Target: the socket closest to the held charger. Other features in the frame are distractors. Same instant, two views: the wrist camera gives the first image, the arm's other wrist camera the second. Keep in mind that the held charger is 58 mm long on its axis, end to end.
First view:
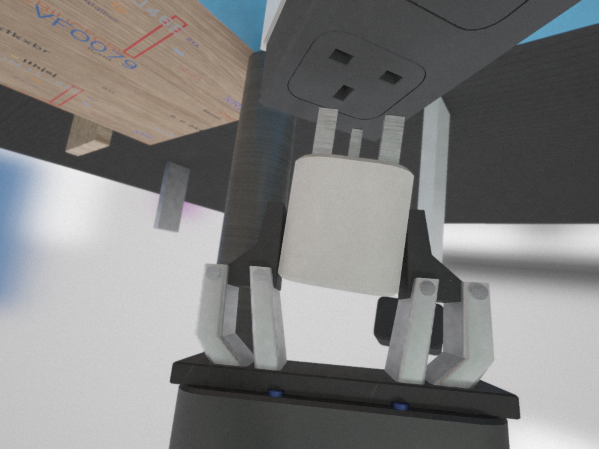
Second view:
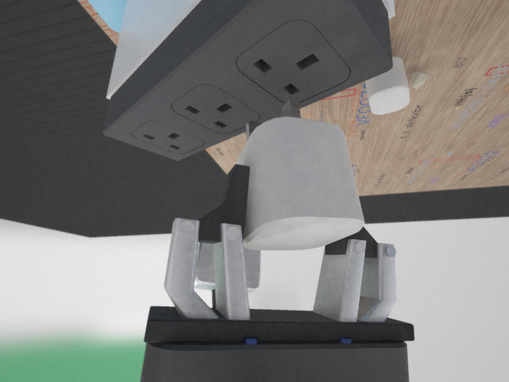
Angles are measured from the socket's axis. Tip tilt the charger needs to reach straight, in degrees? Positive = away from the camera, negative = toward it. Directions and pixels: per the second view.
-6°

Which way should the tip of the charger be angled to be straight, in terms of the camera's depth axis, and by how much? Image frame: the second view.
Toward the camera, 6°

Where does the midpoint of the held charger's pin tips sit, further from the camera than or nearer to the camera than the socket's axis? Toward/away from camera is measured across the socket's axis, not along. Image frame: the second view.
Further

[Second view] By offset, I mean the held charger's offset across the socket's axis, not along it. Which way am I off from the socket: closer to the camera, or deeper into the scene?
Deeper into the scene.

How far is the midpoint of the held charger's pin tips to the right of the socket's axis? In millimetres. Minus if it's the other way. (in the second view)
-4.5

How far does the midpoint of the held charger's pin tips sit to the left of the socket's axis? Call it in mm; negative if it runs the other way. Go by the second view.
4.5

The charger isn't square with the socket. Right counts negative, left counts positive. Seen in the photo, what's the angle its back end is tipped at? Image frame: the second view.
-8°

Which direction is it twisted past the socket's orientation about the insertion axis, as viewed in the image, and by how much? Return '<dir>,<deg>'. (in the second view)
counterclockwise,27

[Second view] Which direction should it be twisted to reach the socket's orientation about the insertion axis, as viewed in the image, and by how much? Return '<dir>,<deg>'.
clockwise,27
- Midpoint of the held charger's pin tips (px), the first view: (358, 124)
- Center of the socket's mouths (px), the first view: (352, 83)
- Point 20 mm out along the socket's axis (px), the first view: (350, 128)
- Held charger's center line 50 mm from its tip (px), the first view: (338, 259)
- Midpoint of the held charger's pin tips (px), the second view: (282, 114)
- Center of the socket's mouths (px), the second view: (293, 70)
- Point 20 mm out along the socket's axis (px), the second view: (292, 107)
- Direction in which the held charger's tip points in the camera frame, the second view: [-0.07, -0.92, 0.39]
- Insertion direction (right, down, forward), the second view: [0.06, -0.96, 0.27]
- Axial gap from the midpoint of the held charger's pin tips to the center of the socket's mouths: 21.2 mm
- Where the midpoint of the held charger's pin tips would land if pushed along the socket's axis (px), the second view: (283, 75)
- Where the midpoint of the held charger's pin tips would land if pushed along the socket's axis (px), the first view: (361, 74)

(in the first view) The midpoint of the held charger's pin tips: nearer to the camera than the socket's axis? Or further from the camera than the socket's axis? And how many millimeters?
Nearer, 5.0 mm

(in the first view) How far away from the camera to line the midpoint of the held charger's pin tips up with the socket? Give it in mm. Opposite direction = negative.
5.0
